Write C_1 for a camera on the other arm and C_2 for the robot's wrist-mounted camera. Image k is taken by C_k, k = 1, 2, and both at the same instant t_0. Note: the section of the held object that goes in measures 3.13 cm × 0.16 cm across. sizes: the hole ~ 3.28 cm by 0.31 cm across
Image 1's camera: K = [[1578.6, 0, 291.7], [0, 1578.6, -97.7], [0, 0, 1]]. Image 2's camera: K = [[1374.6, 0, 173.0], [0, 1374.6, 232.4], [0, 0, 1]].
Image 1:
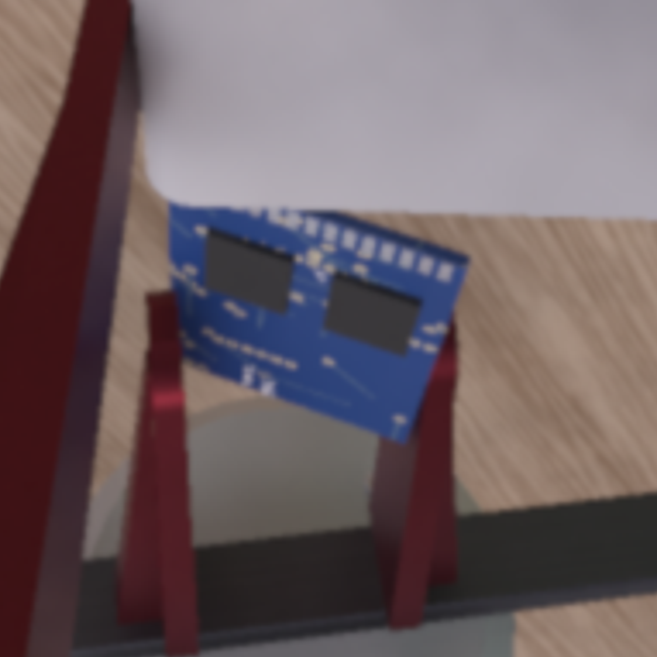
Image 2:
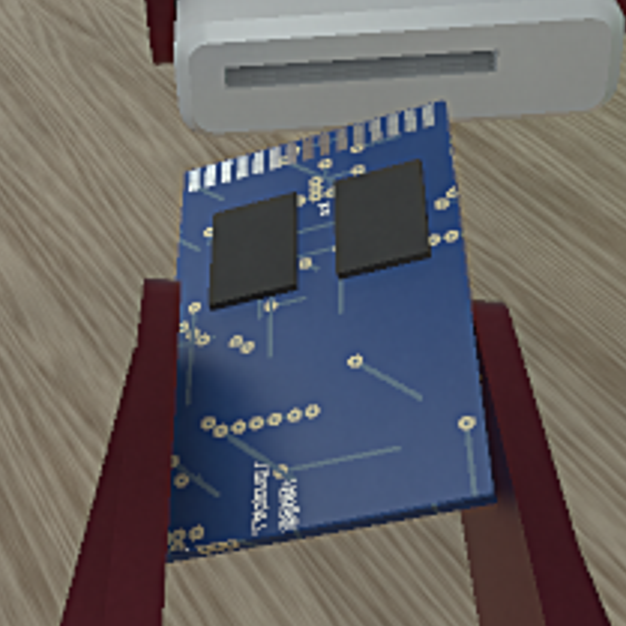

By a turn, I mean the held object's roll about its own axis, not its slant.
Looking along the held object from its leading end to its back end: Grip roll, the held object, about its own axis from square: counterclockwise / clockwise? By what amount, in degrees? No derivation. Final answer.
clockwise, 26°
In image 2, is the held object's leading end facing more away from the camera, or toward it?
away
